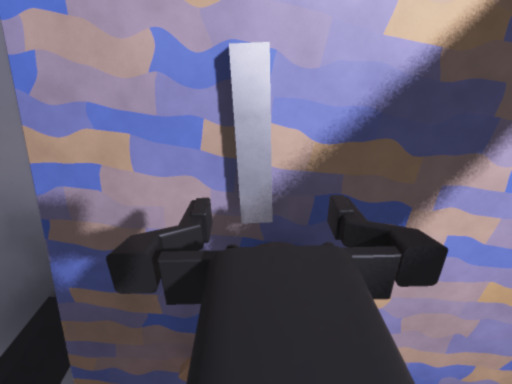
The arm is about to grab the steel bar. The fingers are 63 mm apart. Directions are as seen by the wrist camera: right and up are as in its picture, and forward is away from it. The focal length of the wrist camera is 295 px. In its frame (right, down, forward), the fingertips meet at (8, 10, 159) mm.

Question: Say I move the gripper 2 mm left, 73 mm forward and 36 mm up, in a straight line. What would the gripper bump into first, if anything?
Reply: Nothing

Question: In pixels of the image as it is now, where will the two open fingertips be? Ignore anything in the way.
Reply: (223, 159) and (303, 158)
